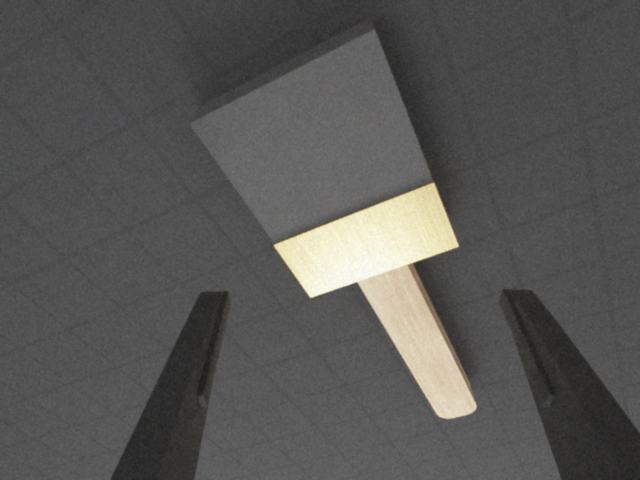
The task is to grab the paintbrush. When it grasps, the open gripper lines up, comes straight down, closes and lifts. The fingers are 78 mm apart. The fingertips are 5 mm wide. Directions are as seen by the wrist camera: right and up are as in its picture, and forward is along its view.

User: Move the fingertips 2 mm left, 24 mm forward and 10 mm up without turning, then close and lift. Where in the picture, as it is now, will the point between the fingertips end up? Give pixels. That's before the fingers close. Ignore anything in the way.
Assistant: (350, 259)

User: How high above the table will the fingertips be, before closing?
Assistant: 7 mm

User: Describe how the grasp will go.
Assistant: It's held firmly, and lifts cleanly.
